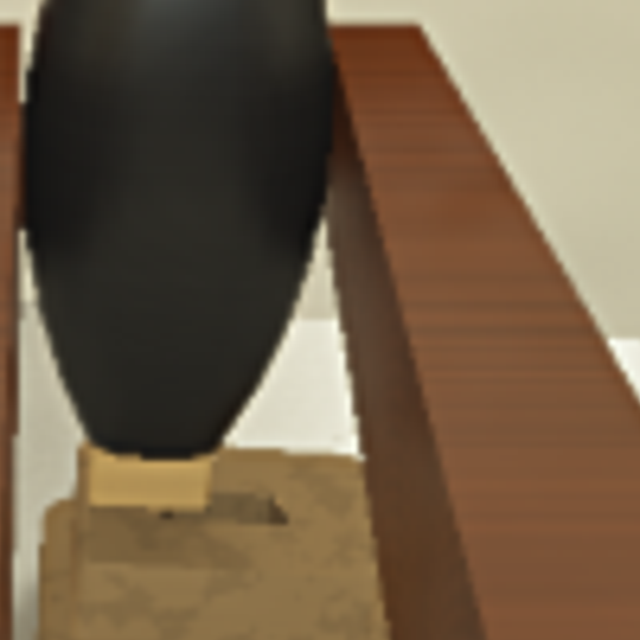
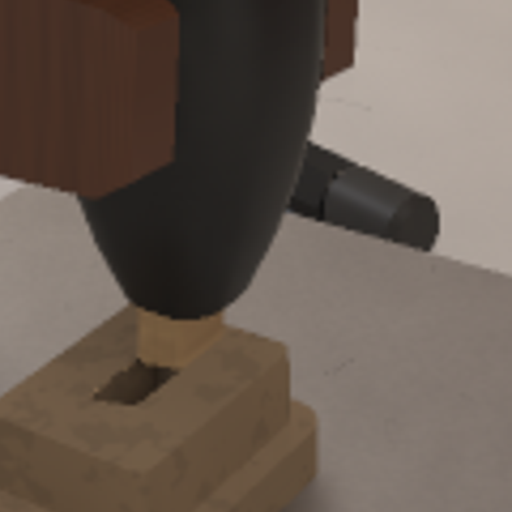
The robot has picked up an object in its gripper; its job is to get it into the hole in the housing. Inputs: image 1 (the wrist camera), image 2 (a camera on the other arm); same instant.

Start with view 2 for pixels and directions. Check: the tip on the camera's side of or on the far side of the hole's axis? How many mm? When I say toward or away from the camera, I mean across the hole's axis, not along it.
far side, 4 mm
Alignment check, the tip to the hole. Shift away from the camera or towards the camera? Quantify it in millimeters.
towards, 4 mm
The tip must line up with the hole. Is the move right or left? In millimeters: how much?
left, 3 mm
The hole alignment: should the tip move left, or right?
left
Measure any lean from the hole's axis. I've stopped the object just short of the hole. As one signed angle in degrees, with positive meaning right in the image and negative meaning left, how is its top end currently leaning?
2°
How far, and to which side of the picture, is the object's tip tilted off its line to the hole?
2° to the left
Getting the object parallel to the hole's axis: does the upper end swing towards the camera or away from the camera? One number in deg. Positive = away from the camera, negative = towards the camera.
1
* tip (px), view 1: (147, 494)
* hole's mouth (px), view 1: (224, 506)
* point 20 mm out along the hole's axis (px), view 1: (254, 233)
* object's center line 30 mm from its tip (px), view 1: (180, 69)
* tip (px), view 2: (186, 346)
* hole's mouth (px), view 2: (141, 377)
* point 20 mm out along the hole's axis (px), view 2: (128, 123)
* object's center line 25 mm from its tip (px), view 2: (187, 33)
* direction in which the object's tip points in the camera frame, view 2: [0.00, 0.96, 0.29]
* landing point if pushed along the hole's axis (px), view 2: (186, 348)
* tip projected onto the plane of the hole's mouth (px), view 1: (147, 497)
